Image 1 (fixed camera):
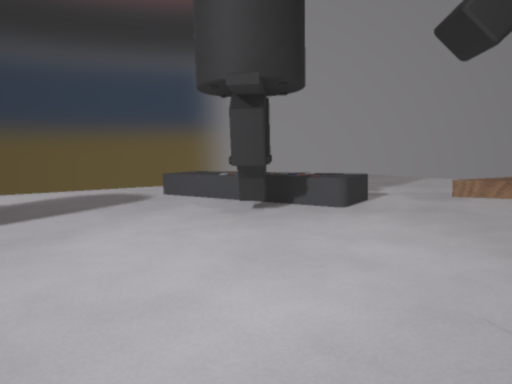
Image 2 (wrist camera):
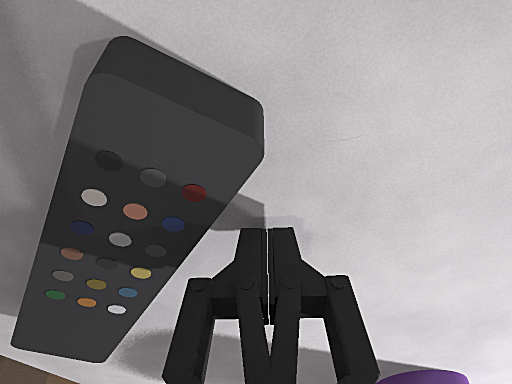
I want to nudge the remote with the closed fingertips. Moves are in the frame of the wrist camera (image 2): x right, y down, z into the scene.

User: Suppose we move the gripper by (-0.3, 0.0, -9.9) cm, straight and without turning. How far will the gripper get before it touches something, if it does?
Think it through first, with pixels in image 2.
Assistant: Path of the gripper's tip: (267, 240) to (263, 342)
Height above the table: 0.6 cm to 7.5 cm
Nothing is in the way.
Answer: All the way
